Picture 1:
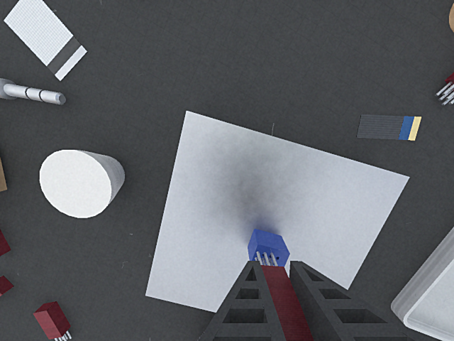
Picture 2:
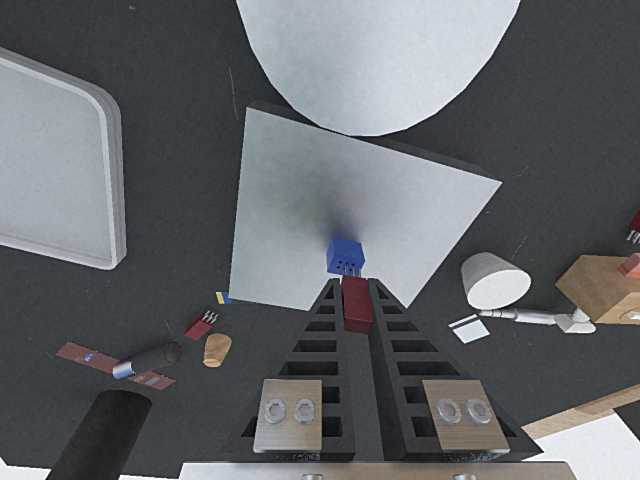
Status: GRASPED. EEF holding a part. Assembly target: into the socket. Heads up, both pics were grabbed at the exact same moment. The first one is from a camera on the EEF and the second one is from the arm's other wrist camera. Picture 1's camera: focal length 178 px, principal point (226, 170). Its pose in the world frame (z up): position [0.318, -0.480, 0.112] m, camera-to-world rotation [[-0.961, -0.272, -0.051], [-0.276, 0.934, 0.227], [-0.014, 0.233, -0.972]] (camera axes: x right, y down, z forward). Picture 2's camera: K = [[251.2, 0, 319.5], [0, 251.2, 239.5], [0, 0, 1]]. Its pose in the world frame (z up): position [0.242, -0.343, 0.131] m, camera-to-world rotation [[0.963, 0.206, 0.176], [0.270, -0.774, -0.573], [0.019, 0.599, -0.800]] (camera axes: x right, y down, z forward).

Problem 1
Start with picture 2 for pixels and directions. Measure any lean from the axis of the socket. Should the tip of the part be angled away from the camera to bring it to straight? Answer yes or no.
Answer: no
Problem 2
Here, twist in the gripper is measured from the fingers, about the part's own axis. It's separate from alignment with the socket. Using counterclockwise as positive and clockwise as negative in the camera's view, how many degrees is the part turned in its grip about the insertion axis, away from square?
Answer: -8.7°
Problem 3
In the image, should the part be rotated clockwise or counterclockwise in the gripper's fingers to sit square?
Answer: counterclockwise
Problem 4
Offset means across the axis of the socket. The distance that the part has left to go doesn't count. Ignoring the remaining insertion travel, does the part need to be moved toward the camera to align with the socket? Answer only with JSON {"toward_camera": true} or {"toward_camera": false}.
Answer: {"toward_camera": true}
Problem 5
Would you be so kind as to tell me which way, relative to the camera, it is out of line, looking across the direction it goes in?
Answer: Away from the camera
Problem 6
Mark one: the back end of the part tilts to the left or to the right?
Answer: left
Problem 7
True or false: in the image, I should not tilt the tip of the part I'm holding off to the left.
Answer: False
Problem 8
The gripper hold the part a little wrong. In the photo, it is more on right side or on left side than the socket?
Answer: Right side
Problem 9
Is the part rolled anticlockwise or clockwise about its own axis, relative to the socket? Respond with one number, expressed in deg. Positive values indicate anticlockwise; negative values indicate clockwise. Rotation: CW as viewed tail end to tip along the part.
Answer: 7.1
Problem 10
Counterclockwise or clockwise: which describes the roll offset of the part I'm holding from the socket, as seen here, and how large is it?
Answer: Counterclockwise, 7.1°.
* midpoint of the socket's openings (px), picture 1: (269, 259)
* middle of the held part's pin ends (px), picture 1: (264, 255)
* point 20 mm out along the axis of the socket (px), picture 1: (281, 296)
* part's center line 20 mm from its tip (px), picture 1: (277, 296)
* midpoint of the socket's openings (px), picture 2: (346, 266)
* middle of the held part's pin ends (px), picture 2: (351, 271)
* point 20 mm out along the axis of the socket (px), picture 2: (350, 296)
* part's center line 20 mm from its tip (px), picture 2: (354, 298)
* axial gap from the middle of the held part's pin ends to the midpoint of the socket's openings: 0.7 mm
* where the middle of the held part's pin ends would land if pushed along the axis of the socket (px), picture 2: (351, 270)
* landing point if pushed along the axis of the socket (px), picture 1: (263, 254)
